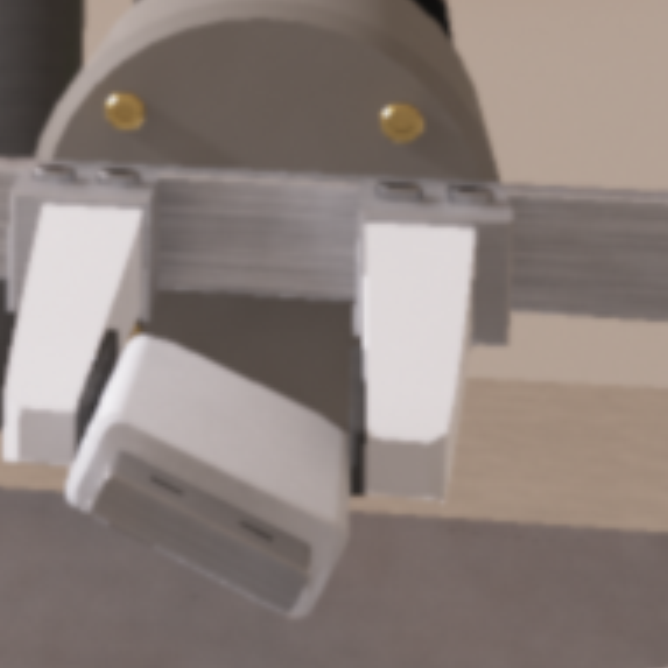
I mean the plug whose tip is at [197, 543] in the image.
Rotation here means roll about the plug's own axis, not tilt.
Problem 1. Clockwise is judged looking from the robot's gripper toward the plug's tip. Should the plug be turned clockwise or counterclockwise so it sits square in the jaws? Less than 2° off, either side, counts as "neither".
Clockwise
